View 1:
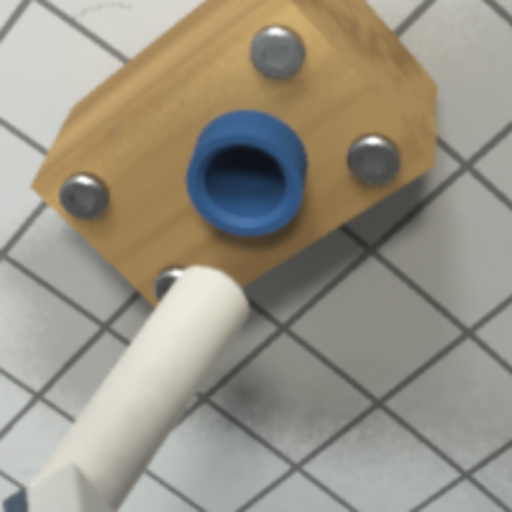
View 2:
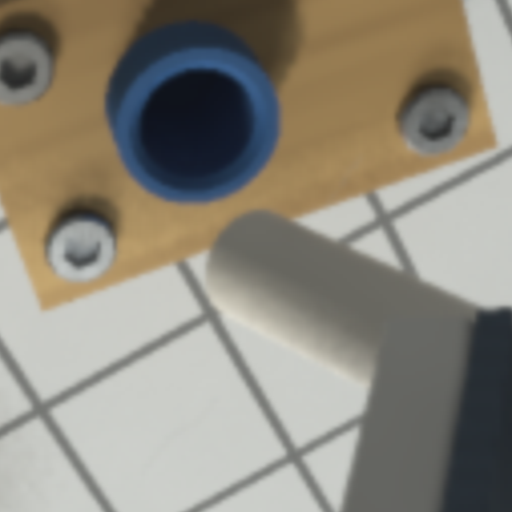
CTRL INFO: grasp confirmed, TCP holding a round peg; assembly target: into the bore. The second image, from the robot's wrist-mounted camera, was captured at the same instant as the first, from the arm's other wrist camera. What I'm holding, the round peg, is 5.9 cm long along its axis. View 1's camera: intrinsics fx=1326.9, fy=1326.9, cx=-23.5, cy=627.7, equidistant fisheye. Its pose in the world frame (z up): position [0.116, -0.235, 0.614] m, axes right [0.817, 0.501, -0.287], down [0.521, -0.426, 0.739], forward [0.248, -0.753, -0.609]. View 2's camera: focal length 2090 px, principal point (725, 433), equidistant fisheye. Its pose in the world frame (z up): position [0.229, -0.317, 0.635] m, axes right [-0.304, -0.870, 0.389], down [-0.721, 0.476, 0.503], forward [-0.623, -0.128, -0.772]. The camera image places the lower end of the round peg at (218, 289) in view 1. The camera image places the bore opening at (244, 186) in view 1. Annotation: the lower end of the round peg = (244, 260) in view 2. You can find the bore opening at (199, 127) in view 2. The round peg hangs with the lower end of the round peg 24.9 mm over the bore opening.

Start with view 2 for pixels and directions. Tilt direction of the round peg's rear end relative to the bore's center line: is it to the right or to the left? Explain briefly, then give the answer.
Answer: Leading end at (244, 260)
10 mm back along its center line: (323, 299)
If it were straight, that would be at (271, 321)
The difference has a component of 56.4 px to the right
At about 13.79 px/mm, that's 56.4 / 13.79 = 4.1 mm
Its rear end leans asin(4.1 / 10) = 24° that way, so its leading end points to the left
Answer: right
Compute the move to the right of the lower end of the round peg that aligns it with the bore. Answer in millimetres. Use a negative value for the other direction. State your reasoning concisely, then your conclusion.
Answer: Leading end at (244, 260), bore at (199, 127)
Gap along the axis ≈ 24.9 mm
Pushed straight in, it lands at (188, 135)
Its miss has a component of 12.9 px to the left
Scale that way ≈ 11.57 px/mm
Offset = 12.9 / 11.57 = 1.1 mm
Answer: 1.1
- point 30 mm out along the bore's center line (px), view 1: (206, 323)
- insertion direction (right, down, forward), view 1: [0.29, -0.74, 0.61]
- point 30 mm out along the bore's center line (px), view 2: (269, 280)
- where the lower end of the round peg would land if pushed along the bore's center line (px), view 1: (248, 179)
